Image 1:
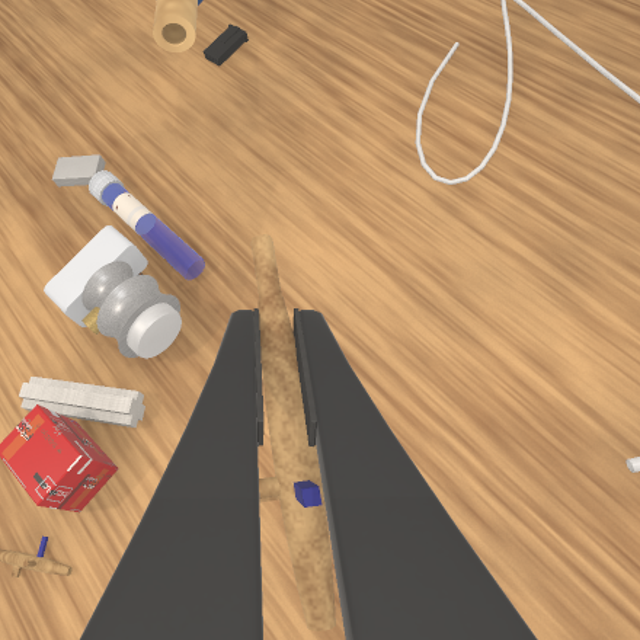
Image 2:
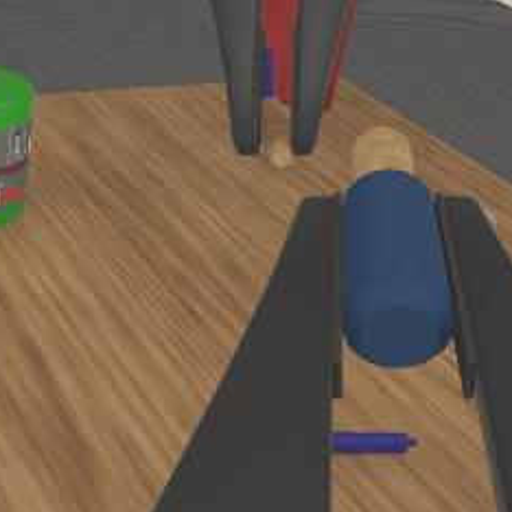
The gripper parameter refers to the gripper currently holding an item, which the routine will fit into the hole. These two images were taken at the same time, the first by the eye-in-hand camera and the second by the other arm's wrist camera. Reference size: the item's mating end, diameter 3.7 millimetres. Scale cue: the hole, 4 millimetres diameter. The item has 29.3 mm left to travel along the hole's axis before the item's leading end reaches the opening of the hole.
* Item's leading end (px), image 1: [261, 237]
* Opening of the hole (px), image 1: [174, 34]
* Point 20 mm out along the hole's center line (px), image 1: [166, 123]
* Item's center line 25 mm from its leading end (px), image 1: [284, 389]
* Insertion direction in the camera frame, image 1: [0.02, -0.88, 0.48]
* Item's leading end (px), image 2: [282, 157]
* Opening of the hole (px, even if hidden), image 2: [382, 152]
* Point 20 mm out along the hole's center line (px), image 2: [376, 87]
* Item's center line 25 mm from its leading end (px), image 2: [272, 126]
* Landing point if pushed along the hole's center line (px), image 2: [269, 263]
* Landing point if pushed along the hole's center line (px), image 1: [259, 109]
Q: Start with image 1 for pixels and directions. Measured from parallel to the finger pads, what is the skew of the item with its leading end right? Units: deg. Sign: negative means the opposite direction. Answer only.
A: -8
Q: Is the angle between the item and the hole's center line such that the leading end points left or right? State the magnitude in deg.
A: 9° left
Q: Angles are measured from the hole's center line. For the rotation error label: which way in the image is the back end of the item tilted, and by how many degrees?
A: Right, 9°
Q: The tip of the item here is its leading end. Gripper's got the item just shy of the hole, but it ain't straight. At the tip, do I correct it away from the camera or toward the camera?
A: Away
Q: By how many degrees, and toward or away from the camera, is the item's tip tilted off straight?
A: 14 degrees, toward the camera.
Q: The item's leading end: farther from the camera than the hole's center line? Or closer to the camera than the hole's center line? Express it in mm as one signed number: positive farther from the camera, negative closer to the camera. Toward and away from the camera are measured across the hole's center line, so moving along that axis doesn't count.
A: +15.5
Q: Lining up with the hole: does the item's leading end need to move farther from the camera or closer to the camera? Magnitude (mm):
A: 15.5 mm closer
